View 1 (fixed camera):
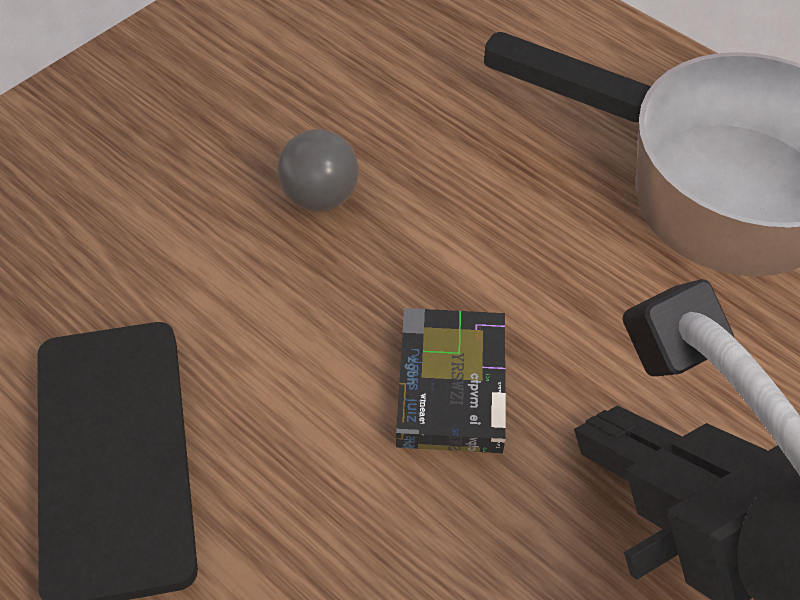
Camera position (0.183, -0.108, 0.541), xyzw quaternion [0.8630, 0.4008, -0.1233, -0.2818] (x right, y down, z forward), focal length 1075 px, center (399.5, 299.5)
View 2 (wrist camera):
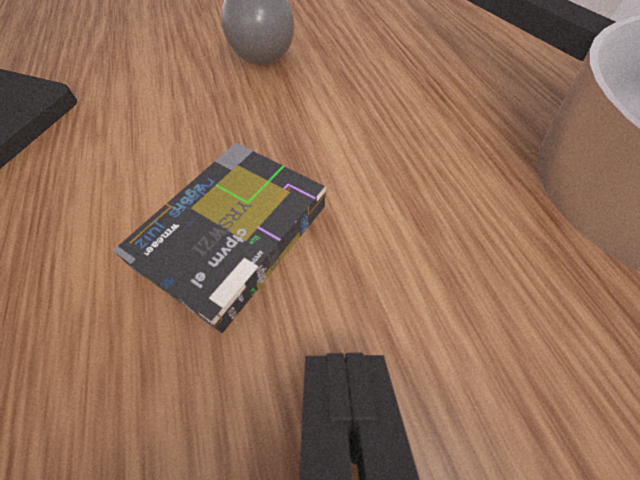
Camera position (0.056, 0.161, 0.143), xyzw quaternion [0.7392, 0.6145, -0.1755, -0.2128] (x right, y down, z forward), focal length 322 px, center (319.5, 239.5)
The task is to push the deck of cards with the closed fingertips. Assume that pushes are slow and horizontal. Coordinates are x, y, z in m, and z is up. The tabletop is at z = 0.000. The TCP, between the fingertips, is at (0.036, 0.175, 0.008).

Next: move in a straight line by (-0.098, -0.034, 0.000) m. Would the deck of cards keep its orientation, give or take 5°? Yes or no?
No

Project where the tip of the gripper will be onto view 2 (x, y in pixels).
(242, 194)
